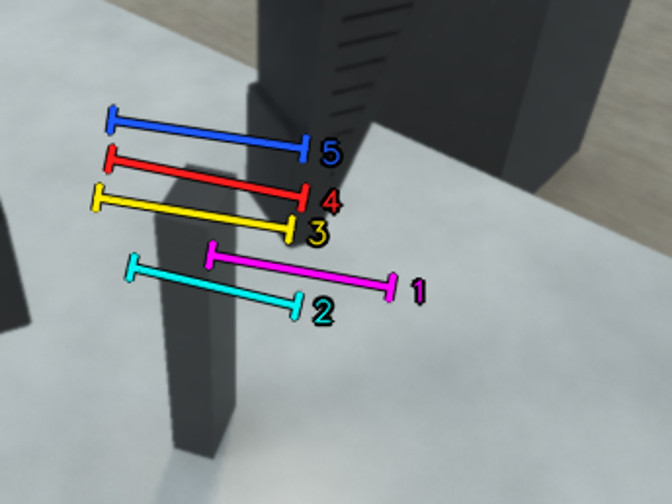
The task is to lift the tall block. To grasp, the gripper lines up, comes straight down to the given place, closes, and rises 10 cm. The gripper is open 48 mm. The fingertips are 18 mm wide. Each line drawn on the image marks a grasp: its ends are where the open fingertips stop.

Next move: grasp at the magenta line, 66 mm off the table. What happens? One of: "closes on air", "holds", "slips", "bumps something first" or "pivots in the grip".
bumps something first
